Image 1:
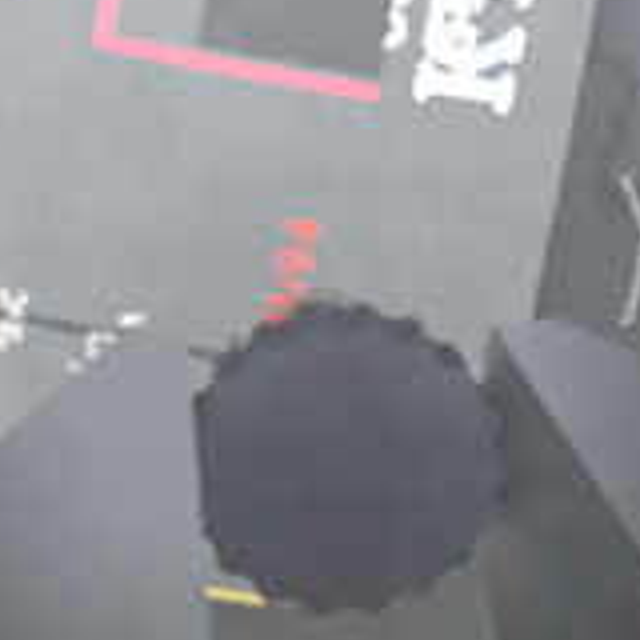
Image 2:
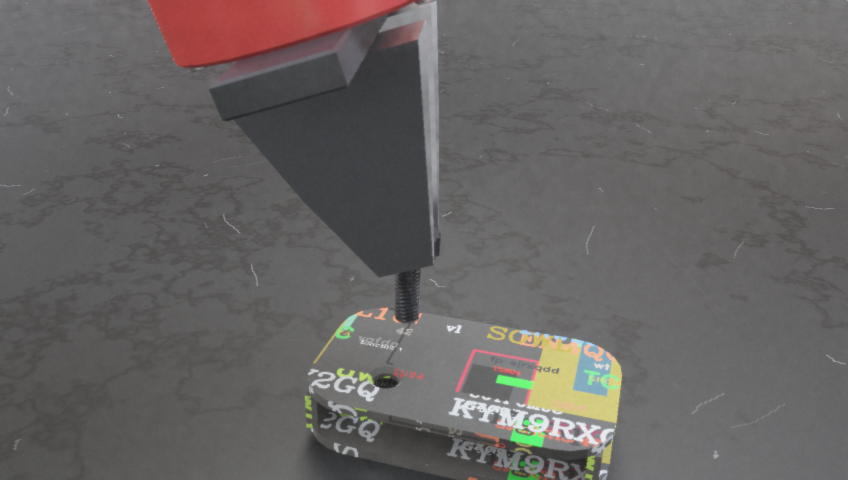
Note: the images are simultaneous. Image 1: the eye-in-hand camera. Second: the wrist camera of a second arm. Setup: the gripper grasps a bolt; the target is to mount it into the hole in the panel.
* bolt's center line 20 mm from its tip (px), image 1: [342, 462]
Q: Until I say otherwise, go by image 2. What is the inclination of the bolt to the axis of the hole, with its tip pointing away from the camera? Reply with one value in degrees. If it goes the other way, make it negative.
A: -1.8
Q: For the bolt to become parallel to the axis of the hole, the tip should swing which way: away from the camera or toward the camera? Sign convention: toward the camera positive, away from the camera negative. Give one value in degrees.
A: -1.8
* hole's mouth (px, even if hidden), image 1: [321, 350]
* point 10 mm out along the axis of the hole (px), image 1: [334, 394]
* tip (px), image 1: [322, 348]
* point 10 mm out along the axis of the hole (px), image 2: [385, 342]
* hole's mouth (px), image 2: [385, 377]
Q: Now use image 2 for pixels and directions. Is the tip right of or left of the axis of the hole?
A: right
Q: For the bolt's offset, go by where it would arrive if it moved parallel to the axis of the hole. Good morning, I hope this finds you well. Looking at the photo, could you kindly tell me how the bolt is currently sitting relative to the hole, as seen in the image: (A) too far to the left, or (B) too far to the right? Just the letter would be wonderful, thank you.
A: B
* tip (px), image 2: [406, 317]
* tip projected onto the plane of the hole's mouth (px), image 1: [303, 281]
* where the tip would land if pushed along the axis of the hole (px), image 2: [406, 375]
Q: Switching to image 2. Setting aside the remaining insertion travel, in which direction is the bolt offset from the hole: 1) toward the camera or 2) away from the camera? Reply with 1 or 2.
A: 2
